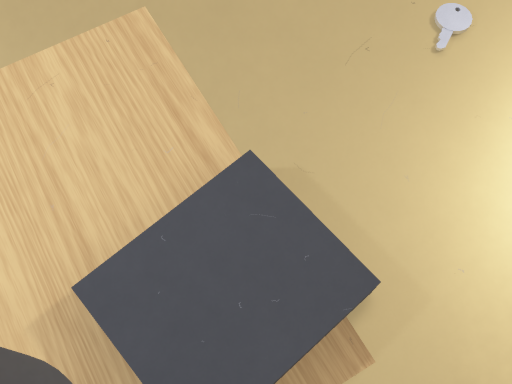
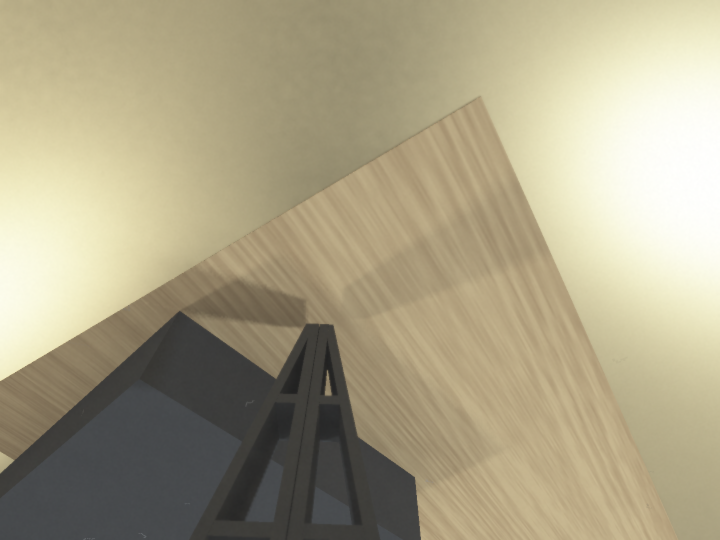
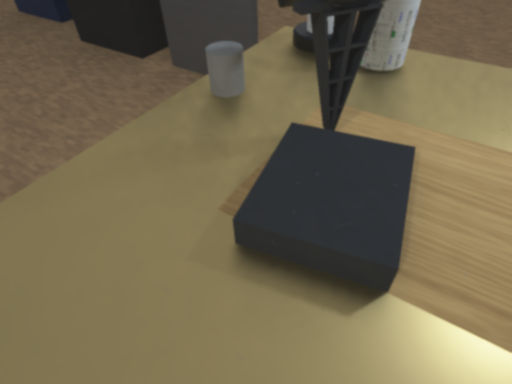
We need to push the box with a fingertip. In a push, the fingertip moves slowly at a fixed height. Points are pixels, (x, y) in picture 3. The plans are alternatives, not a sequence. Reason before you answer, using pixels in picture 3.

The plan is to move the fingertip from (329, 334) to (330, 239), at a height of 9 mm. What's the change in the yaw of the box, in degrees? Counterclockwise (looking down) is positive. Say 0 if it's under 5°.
Center of mass: (331, 191)
The line of the push goes through the center of mass.
That leaves almost no lever to turn it.
Answer: 0

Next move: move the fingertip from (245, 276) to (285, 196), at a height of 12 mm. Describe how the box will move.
Center of mass: (331, 191)
Looking along the push, its line passes 34 mm left of the center of mass.
Pushing on the left turns it clockwise.
Answer: It slides, and turns clockwise by about 20° (seen from above).

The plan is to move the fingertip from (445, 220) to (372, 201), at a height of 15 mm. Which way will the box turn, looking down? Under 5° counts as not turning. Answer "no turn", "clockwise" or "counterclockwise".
Center of mass: (331, 191)
The line of the push goes through the center of mass.
That leaves almost no lever to turn it.
Answer: no turn

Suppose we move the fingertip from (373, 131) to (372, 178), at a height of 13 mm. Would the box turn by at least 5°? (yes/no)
Center of mass: (331, 191)
Looking along the push, its line passes 32 mm left of the center of mass.
Pushing on the left turns it clockwise.
Answer: yes

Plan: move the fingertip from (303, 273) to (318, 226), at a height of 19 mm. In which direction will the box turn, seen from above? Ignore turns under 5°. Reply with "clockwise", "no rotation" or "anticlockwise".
Center of mass: (331, 191)
Looking along the push, its line passes 1 mm left of the center of mass.
That leaves almost no lever to turn it.
Answer: no rotation
